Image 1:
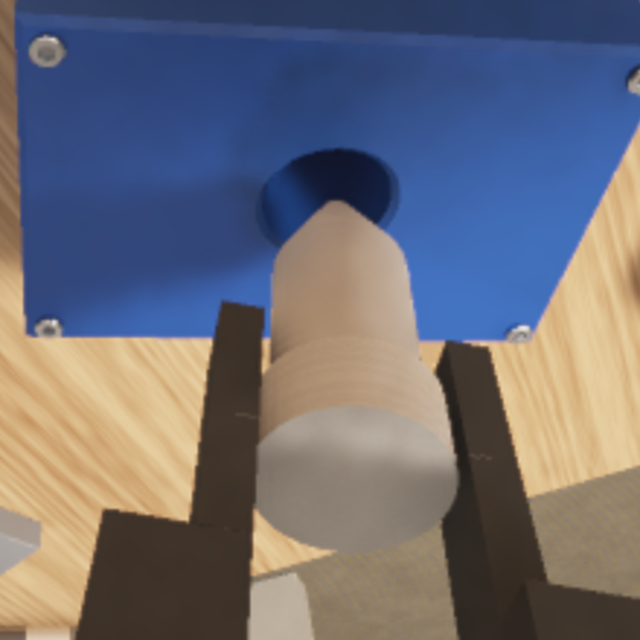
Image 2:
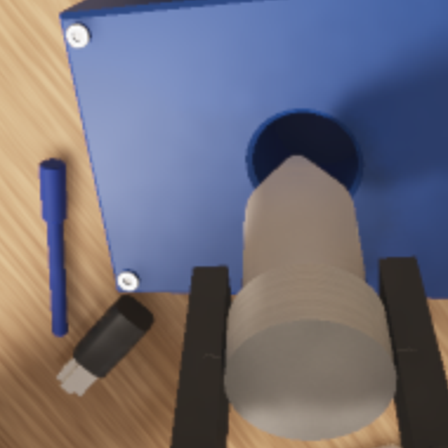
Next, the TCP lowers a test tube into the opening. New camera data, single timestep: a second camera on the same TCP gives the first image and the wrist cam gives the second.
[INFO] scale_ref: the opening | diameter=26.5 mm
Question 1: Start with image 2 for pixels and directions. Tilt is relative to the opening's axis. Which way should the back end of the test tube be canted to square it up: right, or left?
It should be canted left.
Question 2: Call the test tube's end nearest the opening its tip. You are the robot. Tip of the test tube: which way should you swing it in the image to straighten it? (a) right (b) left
a
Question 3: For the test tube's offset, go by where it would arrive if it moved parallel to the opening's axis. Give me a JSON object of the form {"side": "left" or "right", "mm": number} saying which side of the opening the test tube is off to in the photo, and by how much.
{"side": "left", "mm": 1.5}
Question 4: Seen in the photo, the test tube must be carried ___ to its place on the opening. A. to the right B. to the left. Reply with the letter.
A
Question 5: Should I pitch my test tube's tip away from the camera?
Yes.
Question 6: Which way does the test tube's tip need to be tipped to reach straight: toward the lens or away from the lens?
Away from the lens, by 4°.
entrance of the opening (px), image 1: (328, 205)
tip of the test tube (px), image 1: (335, 213)
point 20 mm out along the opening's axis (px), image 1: (346, 275)
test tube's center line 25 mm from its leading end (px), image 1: (340, 285)
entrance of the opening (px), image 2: (303, 164)
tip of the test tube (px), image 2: (296, 166)
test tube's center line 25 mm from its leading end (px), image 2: (300, 224)
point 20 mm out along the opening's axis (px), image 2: (289, 198)
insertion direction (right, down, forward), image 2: [0.28, -0.44, 0.86]
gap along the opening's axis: 1.8 mm
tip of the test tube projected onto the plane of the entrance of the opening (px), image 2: (297, 163)
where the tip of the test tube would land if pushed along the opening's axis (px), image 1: (334, 207)
